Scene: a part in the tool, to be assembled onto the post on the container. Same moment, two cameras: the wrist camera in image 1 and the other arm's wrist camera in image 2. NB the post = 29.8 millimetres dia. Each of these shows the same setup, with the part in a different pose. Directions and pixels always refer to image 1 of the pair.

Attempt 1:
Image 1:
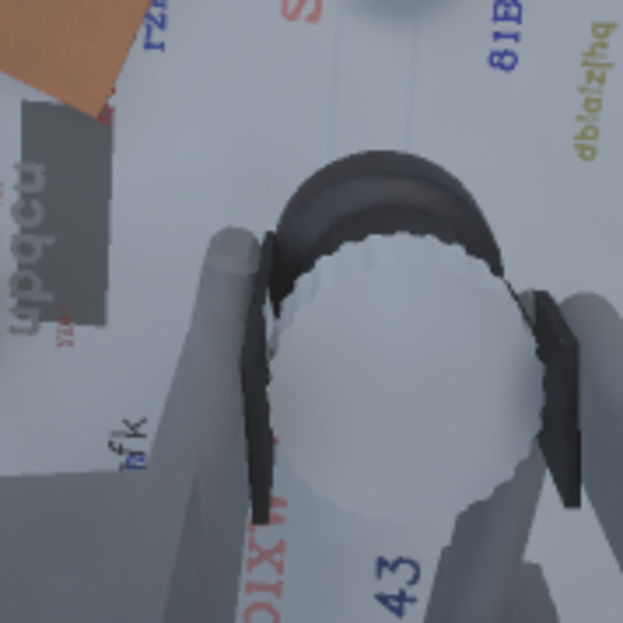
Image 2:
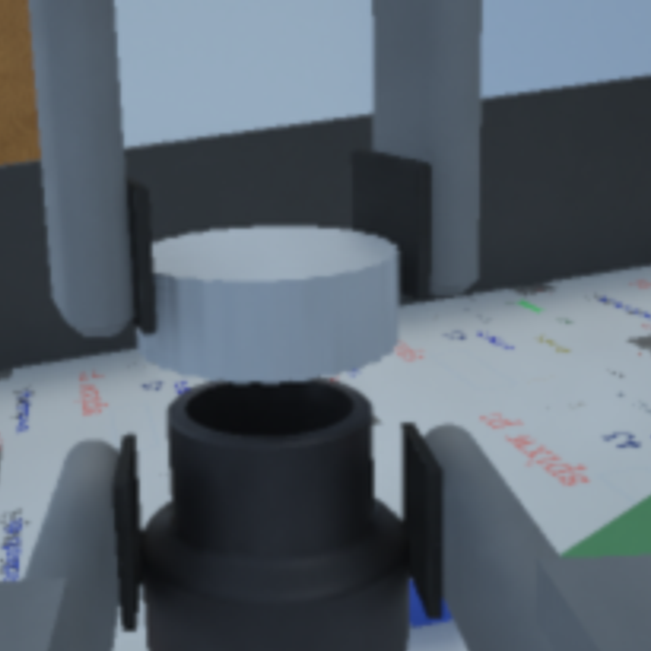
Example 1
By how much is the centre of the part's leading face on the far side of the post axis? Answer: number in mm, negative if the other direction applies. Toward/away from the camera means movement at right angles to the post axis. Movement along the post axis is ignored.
0.0
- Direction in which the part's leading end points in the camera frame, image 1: [0.01, -0.19, 0.98]

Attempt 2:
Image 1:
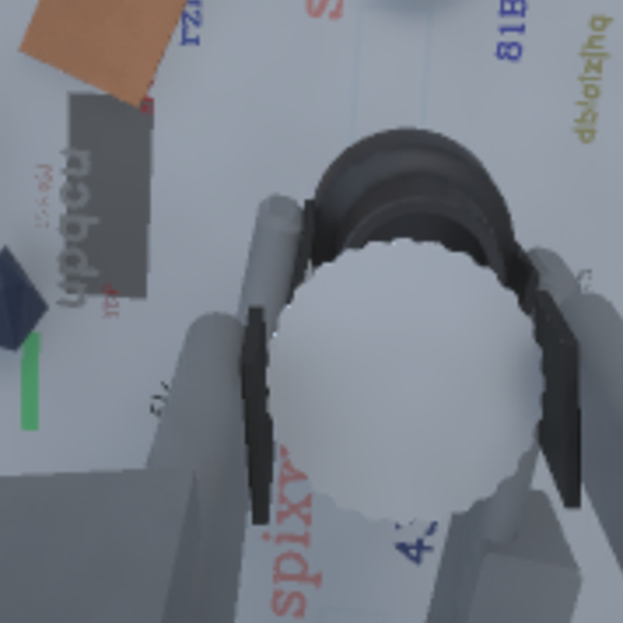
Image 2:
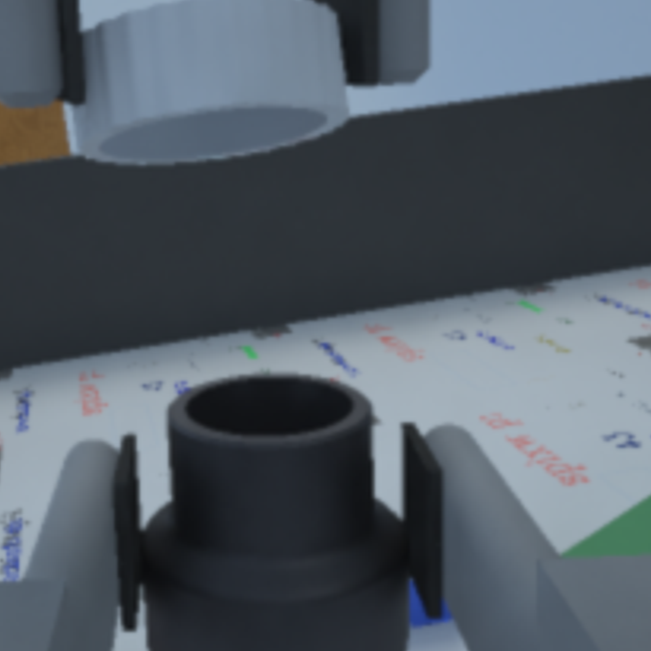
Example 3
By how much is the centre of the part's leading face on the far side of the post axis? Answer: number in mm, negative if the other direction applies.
-1.5
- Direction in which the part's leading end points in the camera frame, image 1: [0.04, 0.10, 0.99]
